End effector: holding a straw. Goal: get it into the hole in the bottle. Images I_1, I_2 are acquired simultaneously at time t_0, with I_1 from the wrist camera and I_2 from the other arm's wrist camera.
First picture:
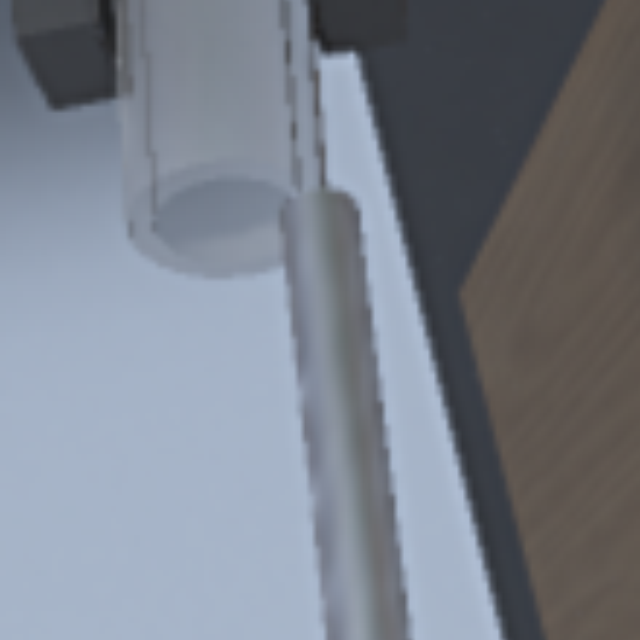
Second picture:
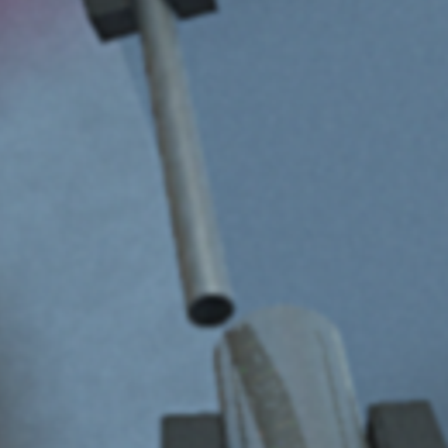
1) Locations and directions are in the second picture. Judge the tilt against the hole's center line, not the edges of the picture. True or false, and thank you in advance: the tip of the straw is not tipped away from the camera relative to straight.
False
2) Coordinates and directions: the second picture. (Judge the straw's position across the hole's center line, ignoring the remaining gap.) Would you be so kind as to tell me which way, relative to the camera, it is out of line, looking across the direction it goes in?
Toward the camera
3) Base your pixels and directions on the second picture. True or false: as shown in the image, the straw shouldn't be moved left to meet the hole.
True
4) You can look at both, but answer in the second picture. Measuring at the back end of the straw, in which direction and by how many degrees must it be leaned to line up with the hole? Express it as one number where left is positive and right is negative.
-2°
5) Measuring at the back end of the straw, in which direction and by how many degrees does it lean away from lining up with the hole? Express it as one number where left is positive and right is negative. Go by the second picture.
+2°
